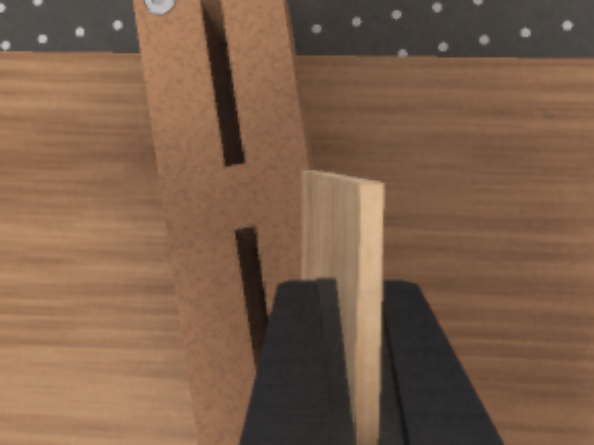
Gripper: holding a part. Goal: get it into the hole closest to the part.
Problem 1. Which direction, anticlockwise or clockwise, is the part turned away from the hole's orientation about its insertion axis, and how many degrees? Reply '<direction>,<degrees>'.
clockwise,9
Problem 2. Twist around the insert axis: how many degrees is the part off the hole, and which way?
9°, clockwise
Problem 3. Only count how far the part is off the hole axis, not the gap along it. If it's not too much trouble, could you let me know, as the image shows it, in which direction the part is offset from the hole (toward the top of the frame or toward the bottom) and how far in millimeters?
Toward the top of the frame, 8.3 mm
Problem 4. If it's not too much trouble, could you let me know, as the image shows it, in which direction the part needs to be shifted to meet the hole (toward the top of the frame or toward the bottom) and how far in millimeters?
Toward the bottom of the frame, 8.3 mm
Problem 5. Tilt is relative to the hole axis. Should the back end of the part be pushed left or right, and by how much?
Left, 7°
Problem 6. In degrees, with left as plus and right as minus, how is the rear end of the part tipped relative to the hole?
-7°
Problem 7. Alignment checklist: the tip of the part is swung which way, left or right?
left
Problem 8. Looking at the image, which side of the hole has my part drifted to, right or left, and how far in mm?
Right, 10.9 mm
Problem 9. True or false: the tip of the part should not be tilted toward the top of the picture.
True
